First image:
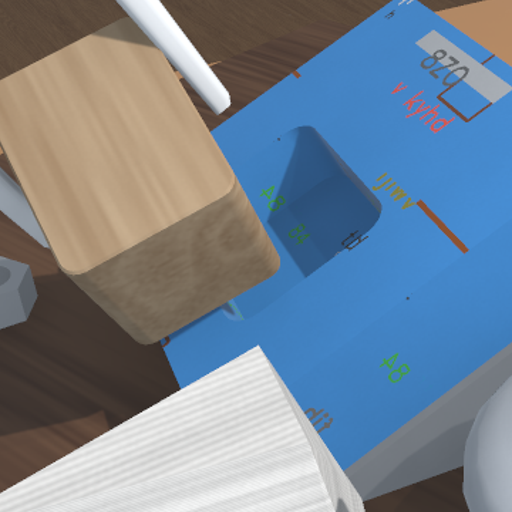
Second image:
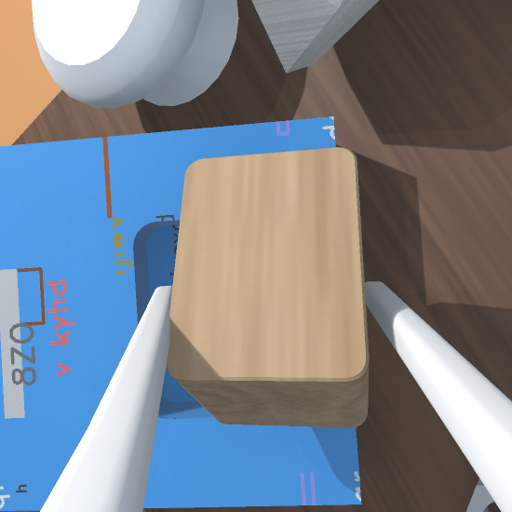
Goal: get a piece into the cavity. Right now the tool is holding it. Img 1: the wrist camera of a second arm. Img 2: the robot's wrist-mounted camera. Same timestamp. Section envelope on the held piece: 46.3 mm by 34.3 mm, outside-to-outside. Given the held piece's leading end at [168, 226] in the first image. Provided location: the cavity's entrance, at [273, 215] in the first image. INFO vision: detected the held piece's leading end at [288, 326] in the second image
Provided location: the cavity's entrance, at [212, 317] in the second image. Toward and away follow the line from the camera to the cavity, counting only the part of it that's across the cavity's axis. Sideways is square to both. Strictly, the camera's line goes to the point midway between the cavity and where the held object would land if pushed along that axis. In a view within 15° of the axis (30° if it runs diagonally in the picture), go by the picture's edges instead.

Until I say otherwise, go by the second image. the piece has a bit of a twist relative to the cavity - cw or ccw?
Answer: cw
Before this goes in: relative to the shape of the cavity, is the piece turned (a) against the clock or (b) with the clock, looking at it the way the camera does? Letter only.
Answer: b
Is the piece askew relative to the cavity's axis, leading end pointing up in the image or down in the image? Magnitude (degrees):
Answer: down, 27 degrees
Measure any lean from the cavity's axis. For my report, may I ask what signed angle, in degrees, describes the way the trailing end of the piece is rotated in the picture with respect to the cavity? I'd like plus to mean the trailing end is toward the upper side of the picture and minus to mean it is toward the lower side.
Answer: +27°
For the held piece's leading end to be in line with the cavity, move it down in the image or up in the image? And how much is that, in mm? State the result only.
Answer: up, 1 mm
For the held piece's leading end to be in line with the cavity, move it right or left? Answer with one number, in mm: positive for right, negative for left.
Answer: -19
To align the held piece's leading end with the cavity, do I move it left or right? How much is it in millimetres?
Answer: left, 19 mm
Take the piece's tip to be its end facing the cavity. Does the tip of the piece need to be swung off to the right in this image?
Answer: No.
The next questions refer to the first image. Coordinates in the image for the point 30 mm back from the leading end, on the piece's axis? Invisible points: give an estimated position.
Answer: [118, 157]
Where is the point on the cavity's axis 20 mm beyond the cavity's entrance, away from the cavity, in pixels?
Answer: [223, 152]
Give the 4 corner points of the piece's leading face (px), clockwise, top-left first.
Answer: [59, 186], [193, 114], [284, 268], [141, 348]
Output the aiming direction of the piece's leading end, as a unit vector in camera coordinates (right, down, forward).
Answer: [0.07, 0.40, 0.92]
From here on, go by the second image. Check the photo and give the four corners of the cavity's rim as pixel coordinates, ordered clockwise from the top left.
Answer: [131, 223], [282, 212], [296, 414], [143, 419]
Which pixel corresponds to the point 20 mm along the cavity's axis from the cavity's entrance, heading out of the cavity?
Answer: [203, 326]
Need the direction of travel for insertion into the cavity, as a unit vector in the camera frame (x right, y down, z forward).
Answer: [0.11, 0.02, 0.99]
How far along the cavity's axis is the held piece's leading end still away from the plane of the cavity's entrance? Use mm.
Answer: 12 mm
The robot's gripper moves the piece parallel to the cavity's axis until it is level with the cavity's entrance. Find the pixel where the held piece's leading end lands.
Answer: [286, 320]
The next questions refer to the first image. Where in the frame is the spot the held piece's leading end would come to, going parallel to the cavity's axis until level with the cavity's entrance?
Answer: [201, 262]
